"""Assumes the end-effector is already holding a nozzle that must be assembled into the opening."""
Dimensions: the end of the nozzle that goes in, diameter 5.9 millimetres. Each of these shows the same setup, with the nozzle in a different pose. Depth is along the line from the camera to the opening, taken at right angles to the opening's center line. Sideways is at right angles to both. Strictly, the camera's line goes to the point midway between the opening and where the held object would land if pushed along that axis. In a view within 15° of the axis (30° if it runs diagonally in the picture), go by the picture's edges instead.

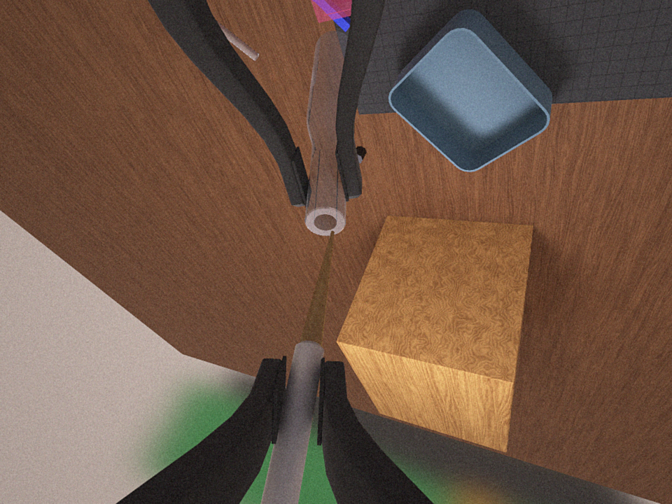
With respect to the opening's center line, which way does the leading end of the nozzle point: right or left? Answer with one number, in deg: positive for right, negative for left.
7
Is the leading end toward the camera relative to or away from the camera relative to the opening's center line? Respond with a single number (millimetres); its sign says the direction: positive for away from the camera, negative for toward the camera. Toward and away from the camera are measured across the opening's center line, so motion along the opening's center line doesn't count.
-2.5
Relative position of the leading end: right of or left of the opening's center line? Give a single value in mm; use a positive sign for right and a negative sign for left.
2.6
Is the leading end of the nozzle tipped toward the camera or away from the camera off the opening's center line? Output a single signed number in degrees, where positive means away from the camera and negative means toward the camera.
-4
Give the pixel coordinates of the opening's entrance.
[325, 222]
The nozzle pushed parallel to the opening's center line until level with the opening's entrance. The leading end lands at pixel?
[333, 217]

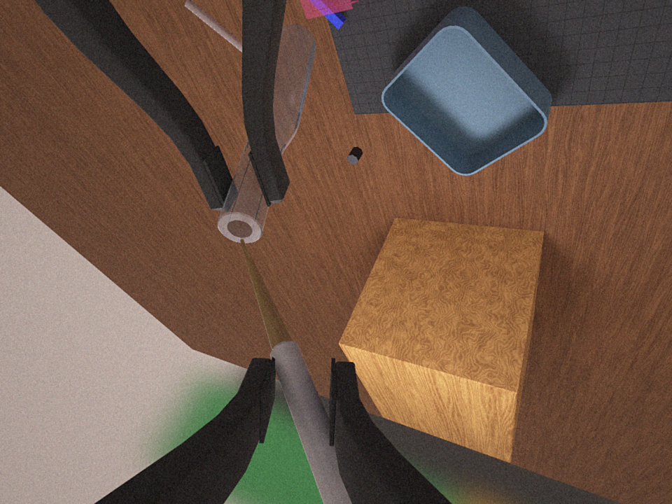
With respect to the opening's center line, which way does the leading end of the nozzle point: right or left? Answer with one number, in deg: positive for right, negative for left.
-27
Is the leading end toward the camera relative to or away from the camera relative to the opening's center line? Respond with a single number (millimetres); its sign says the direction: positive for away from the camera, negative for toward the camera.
4.5
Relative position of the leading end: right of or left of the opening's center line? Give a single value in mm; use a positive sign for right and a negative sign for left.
1.6
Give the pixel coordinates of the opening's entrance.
[239, 229]
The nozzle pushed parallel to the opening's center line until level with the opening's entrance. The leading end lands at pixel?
[242, 239]

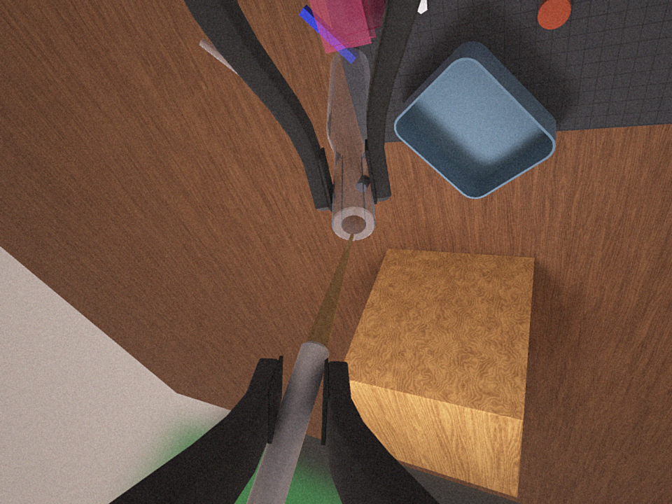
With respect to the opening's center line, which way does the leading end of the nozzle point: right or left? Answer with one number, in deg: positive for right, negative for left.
15
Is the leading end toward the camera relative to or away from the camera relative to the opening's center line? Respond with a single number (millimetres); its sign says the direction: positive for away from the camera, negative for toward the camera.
4.0
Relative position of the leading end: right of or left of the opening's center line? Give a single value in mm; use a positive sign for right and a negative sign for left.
-0.5
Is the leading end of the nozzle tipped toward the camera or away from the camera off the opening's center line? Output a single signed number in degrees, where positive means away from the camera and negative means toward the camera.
-8
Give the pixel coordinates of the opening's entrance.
[353, 224]
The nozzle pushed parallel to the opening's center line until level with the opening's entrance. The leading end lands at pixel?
[352, 234]

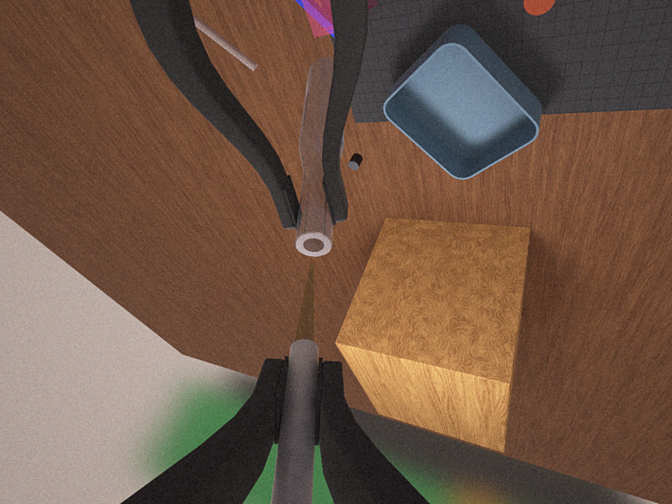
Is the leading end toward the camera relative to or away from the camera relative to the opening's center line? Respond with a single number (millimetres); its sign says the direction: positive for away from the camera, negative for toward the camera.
-0.7
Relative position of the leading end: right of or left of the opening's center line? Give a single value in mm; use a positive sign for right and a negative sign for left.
-0.1
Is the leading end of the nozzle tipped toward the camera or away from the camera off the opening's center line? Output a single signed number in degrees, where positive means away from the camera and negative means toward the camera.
17
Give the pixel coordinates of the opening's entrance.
[313, 245]
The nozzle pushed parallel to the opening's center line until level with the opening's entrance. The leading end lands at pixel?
[313, 244]

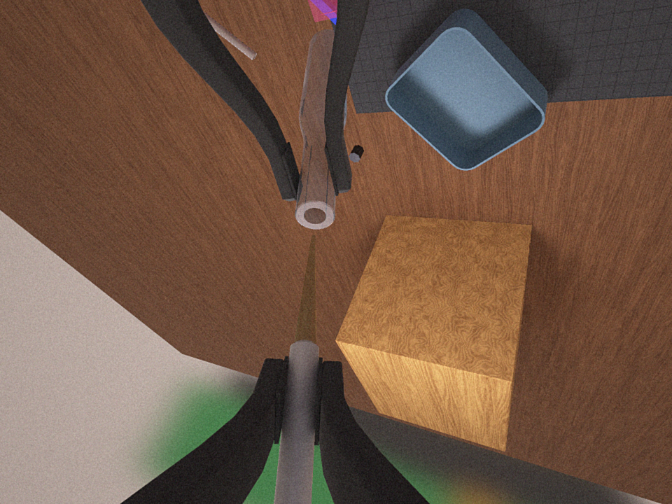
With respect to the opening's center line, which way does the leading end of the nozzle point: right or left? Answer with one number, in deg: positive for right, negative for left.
0
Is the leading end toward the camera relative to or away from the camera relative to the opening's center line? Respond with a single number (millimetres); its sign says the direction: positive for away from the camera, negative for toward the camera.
0.0
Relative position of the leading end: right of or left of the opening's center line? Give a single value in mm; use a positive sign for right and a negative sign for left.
0.0
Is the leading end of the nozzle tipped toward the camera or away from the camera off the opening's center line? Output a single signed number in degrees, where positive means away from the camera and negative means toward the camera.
0
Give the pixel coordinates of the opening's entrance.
[315, 216]
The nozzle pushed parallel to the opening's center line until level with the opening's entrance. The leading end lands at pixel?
[315, 216]

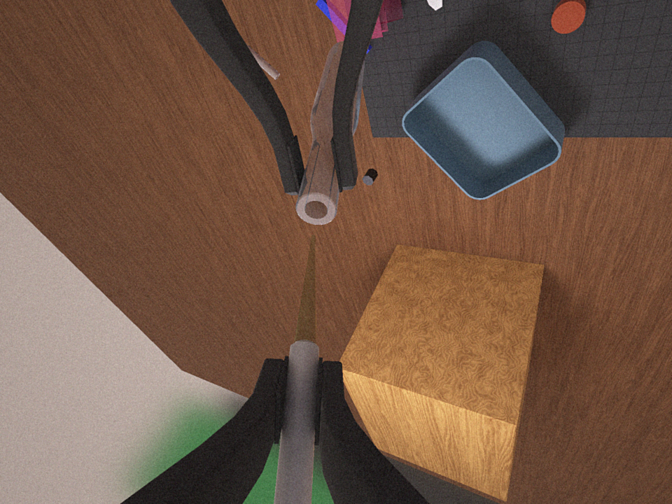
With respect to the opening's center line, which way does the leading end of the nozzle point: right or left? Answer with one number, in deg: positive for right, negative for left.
-5
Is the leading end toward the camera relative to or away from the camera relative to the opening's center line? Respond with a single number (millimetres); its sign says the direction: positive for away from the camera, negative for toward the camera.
4.8
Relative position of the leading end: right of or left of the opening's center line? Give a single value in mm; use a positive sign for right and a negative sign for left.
0.8
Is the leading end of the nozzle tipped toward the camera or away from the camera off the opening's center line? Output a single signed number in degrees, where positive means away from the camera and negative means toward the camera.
-3
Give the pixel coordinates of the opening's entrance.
[316, 210]
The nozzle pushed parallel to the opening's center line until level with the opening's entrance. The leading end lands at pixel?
[316, 221]
